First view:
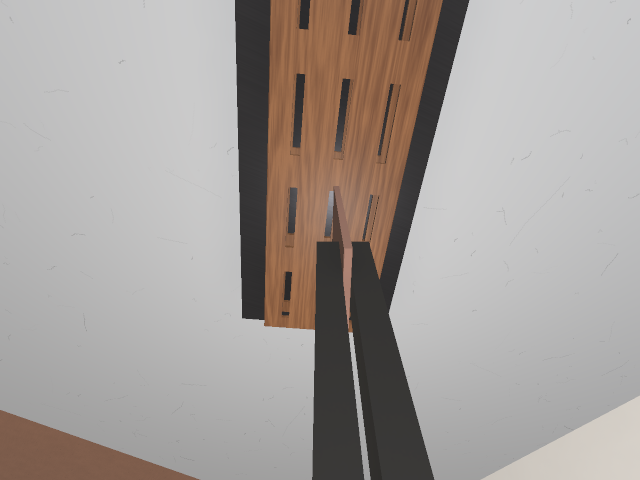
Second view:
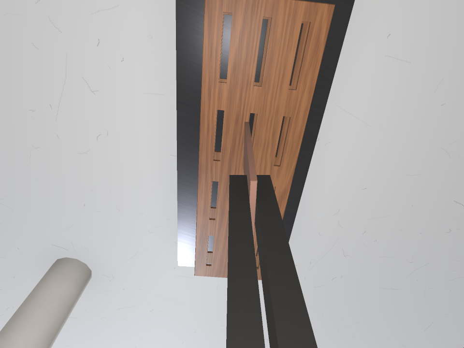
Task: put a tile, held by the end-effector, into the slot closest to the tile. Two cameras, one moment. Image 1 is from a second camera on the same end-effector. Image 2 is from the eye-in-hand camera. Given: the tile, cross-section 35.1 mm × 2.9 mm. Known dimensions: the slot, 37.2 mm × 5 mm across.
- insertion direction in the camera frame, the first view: [0.00, -0.48, 0.88]
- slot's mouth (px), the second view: [250, 139]
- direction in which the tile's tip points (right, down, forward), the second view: [0.01, -0.52, 0.86]

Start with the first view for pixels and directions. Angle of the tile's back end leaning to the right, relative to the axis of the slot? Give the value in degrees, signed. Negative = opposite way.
0.8
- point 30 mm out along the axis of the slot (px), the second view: [253, 157]

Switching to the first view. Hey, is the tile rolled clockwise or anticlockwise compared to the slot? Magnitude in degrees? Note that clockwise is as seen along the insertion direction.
5.5° anticlockwise

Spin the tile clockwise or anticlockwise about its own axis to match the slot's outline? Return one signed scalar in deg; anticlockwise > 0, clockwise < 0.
-5.5
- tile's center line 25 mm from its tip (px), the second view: [247, 162]

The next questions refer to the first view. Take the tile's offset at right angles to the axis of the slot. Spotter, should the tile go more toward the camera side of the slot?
No

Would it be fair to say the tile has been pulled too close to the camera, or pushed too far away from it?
pulled
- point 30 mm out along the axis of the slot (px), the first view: [332, 249]
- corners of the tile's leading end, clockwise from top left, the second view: [244, 121], [248, 121], [247, 167], [243, 167]
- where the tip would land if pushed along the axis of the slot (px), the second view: [245, 145]
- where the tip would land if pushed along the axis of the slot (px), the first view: [335, 215]
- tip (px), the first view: [335, 216]
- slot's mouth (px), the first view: [330, 222]
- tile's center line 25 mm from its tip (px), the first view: [338, 235]
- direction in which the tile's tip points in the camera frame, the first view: [-0.01, -0.44, 0.90]

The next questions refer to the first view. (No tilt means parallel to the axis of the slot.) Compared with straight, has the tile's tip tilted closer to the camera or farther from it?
Farther from the camera.

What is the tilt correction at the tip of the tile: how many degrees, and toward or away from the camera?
2.6° toward the camera
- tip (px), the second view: [246, 145]

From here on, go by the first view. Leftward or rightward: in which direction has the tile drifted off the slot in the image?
Rightward

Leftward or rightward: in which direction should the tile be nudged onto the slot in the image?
Leftward

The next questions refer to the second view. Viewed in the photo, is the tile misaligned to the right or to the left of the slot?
Left

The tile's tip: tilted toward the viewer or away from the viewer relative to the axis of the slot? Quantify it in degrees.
2.5° toward

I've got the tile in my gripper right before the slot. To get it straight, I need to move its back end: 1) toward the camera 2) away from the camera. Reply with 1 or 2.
1
